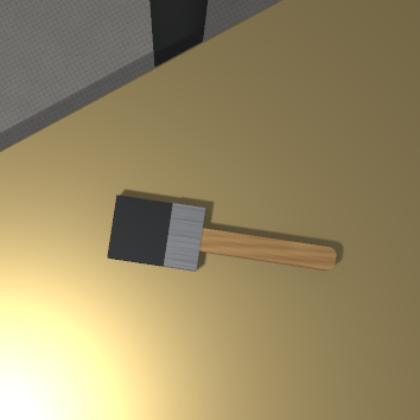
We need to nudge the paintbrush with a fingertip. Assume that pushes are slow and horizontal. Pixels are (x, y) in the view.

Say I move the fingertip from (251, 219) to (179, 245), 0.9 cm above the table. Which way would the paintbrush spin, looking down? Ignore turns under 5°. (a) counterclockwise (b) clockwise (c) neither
c
